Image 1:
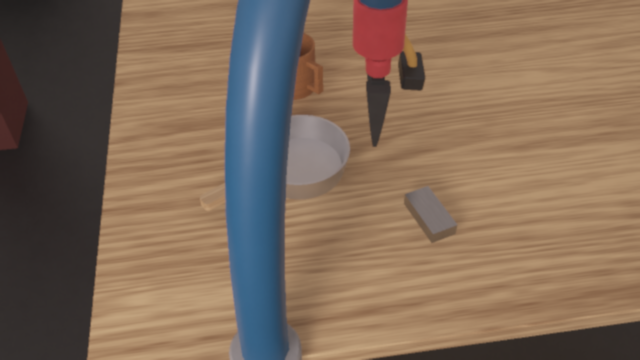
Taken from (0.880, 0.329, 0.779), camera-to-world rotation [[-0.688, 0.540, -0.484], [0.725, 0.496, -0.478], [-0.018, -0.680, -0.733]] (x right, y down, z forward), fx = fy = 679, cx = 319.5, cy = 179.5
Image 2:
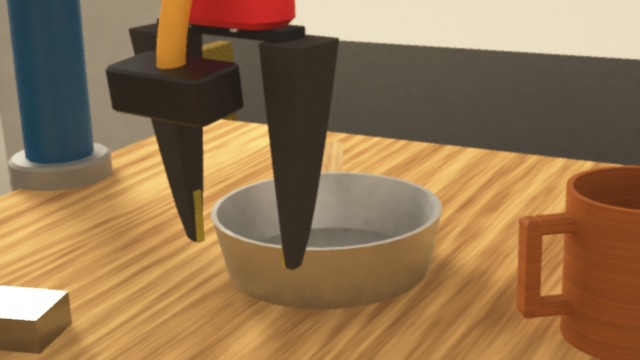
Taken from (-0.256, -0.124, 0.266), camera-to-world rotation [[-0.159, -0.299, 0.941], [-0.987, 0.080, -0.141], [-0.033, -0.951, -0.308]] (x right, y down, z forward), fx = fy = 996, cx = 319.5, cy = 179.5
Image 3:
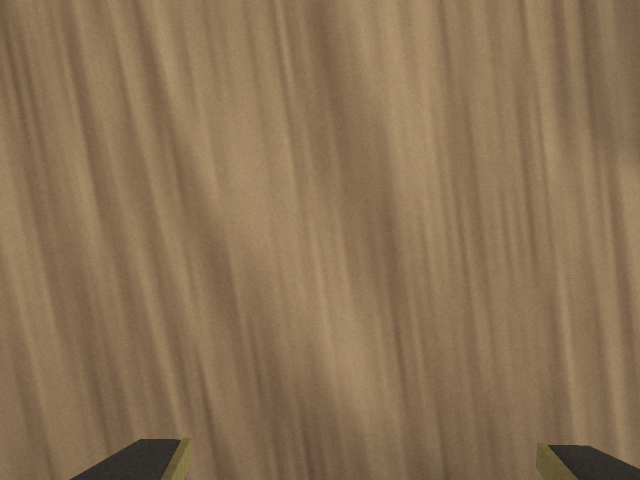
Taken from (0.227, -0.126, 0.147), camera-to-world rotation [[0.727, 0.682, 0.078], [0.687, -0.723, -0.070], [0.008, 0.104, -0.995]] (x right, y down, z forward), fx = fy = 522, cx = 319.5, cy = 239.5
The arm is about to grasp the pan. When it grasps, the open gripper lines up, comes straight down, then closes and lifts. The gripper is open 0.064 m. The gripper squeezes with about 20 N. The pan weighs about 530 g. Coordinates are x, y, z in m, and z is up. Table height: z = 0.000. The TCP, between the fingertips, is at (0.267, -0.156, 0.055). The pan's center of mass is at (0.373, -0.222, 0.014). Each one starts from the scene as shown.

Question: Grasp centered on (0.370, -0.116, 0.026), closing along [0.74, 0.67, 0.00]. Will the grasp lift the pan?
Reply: No.

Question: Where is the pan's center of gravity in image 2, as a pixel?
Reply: (327, 243)

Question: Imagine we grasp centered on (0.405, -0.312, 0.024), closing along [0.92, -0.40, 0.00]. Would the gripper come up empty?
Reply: Yes

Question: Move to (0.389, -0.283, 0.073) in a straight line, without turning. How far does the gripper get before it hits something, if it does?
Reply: All the way
